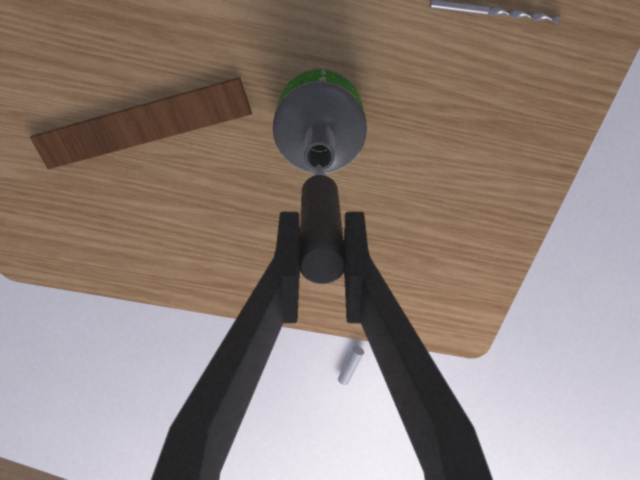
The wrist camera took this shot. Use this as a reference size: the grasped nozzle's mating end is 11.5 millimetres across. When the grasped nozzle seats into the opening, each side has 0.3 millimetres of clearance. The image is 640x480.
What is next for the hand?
Move the grasped nozzle 1 mm nearer to the camera. Then push it straight in.
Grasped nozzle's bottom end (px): (318, 166)
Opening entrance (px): (319, 156)
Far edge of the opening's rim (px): (319, 167)
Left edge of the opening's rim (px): (307, 156)
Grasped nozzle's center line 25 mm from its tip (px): (319, 188)
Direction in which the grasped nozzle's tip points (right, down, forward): [-0.02, -0.50, 0.87]
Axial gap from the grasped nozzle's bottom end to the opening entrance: 11 mm
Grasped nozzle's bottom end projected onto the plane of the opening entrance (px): (318, 158)
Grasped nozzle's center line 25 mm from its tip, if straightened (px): (318, 187)
